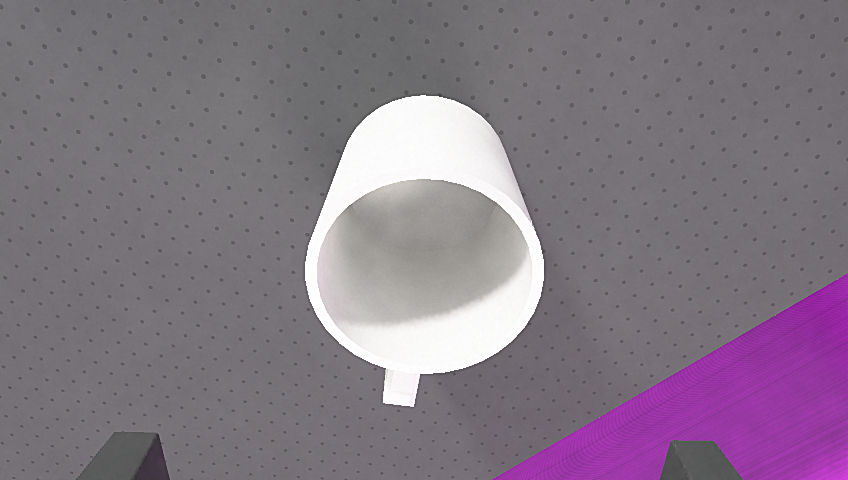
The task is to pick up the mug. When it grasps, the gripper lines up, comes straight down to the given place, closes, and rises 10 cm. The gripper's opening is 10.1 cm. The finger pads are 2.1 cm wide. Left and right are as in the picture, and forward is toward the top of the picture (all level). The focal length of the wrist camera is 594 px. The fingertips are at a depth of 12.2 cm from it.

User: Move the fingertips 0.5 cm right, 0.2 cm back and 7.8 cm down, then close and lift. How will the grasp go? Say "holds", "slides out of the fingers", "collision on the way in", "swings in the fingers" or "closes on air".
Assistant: holds

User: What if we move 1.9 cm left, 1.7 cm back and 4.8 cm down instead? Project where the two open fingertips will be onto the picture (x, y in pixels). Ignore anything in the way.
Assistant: (177, 378) and (525, 384)

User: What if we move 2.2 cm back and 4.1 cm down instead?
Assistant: (239, 410) and (594, 416)

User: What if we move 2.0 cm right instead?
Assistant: (264, 471) and (756, 478)

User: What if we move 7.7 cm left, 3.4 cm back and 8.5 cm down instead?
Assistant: (61, 349) and (343, 353)

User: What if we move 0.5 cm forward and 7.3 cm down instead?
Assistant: (255, 270) and (579, 275)
